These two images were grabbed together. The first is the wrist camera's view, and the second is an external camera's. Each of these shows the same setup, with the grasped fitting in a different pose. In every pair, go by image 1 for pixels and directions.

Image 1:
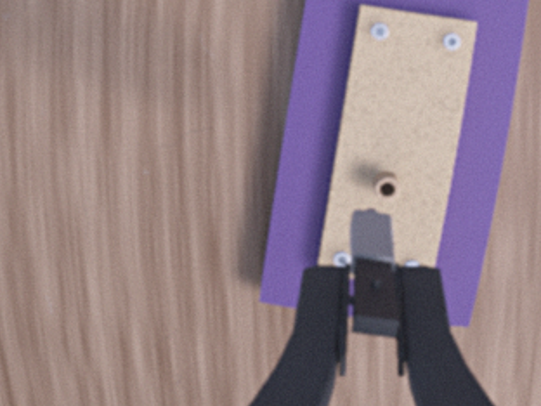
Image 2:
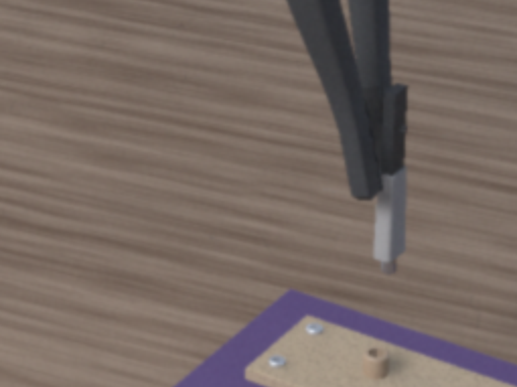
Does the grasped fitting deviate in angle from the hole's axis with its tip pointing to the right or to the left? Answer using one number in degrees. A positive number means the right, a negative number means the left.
1
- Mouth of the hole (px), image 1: [387, 189]
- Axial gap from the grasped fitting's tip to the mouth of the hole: 20.9 mm

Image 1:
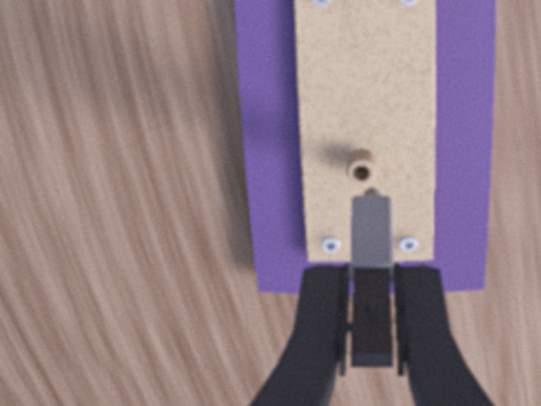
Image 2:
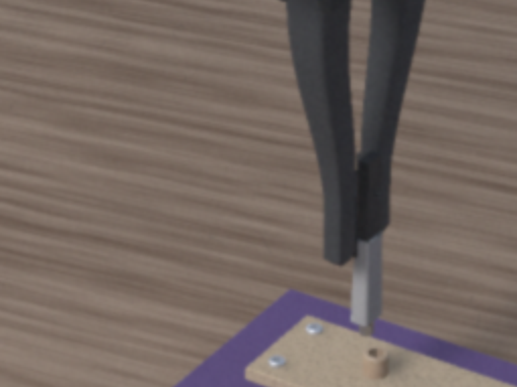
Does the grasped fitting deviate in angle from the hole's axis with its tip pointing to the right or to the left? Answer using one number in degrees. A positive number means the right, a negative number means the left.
0
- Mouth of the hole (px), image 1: [361, 173]
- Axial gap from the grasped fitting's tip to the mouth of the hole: 6.3 mm

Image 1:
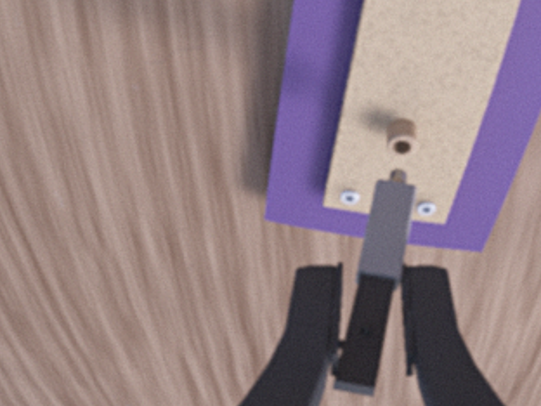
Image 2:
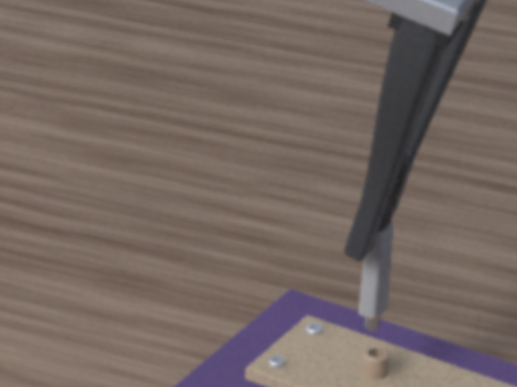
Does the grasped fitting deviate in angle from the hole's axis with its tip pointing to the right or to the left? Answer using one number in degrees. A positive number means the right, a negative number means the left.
6
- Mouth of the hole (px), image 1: [401, 147]
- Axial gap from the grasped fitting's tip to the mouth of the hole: 6.5 mm
